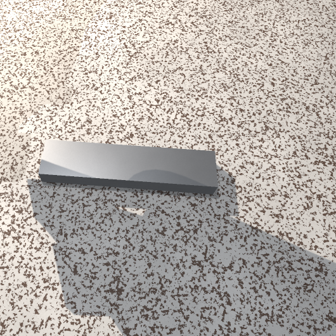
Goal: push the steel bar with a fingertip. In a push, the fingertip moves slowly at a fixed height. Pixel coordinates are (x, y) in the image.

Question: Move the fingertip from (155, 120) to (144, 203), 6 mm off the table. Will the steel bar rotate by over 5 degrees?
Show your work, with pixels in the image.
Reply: In the image, it goes mostly down.
The center of mass is at (127, 166).
The push's line passes right of the center of mass.
Pushing down, right of the center of mass, turns it clockwise.
Answer: Yes.
